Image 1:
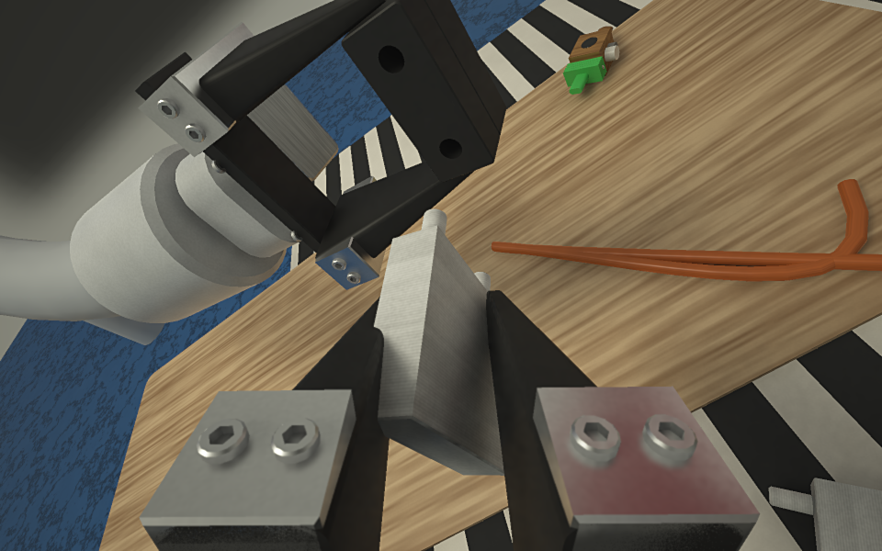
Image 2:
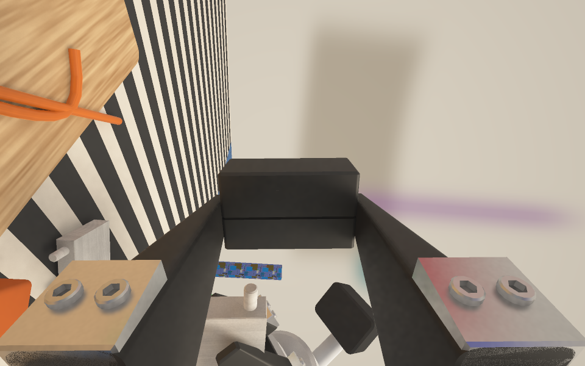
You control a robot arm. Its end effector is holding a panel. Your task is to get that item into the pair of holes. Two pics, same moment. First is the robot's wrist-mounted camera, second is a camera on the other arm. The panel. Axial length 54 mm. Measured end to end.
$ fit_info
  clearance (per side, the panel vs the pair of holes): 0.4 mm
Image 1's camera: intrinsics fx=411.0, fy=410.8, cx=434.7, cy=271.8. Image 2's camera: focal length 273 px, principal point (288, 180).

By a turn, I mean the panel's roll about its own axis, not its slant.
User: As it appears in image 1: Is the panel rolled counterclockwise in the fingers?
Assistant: yes
